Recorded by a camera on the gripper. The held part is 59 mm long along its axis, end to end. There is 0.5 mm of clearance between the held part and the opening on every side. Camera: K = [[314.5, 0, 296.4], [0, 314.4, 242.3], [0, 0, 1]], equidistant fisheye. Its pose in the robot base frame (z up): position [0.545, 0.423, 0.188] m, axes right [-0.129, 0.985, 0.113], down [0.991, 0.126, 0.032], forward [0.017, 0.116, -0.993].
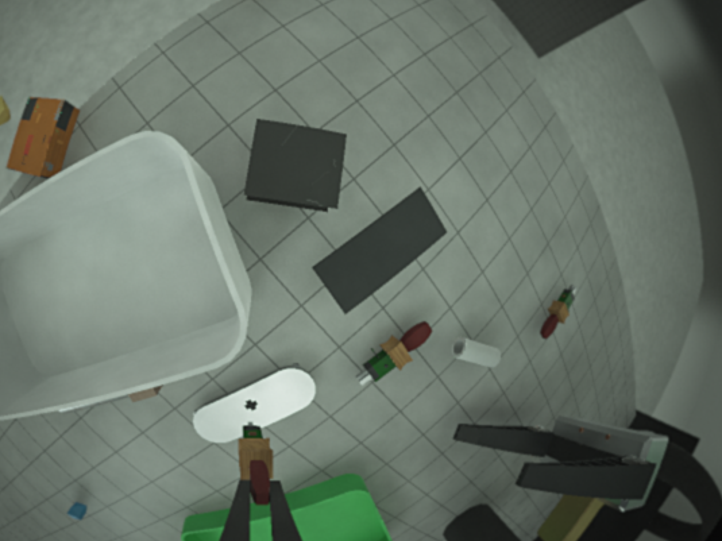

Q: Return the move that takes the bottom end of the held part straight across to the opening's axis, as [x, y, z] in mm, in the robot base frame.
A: [3.4, 0.3, 0.0]
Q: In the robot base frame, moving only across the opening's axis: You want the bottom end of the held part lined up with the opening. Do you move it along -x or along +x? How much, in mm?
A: +x, 3.4 mm
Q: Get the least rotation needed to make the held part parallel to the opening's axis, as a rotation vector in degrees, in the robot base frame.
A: [5, 4, 0]
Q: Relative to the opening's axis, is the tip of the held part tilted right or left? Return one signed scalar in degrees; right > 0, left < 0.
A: -5.3
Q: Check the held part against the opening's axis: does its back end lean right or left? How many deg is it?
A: right, 5.3°
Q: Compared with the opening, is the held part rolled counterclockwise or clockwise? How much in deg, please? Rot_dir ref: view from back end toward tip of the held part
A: Hard to tell from this view: probably between 38.0° clockwise and 5.0° clockwise. A closer look or another angle would help.
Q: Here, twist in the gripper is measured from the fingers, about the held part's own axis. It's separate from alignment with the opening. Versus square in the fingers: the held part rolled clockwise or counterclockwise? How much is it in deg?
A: Unclear from this view: probably between 4.0° clockwise and 28.0° counterclockwise. I'd look again from closer, or from another side.
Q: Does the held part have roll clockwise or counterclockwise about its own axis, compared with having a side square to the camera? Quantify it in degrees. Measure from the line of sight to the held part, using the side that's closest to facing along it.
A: Unclear from this view: probably between 14.0° clockwise and 18.0° counterclockwise. A closer look or another angle would help.
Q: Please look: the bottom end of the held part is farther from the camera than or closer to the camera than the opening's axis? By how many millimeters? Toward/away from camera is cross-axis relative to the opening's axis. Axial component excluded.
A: closer, 3.4 mm
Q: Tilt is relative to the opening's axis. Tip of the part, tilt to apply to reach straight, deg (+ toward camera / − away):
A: 3.7°
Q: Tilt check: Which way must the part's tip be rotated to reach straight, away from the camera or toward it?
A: The tip must be rotated 3.7° toward the camera.
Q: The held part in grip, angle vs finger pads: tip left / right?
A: left
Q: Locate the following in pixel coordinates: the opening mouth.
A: (251, 405)
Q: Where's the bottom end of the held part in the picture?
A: (250, 427)
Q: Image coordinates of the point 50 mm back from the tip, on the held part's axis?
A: (259, 485)
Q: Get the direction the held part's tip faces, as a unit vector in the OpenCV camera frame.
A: [-0.21, 0.03, 0.98]
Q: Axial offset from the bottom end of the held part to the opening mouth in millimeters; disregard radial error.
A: 30.3 mm
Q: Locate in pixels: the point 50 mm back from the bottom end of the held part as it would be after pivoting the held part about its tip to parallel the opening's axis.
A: (248, 489)
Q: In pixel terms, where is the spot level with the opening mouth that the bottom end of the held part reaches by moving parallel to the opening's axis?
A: (251, 400)
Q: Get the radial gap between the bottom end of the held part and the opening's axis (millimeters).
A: 3.4 mm
